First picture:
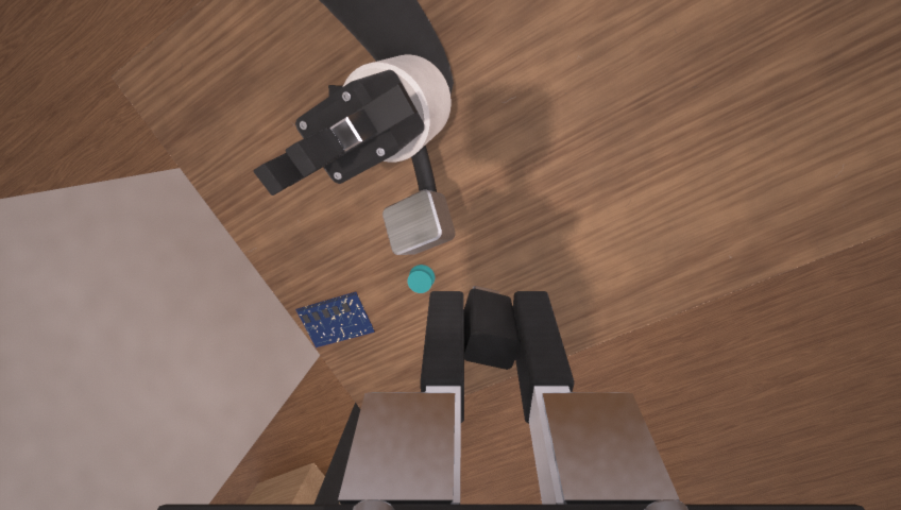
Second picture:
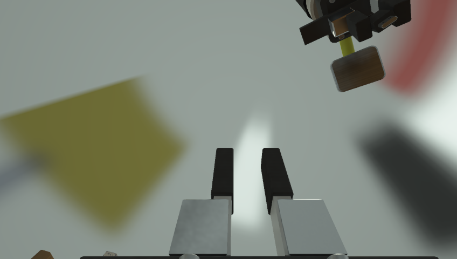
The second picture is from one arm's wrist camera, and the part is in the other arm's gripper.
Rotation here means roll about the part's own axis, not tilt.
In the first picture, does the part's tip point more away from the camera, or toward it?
Away

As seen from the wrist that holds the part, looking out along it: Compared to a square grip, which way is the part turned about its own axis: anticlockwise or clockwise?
Clockwise
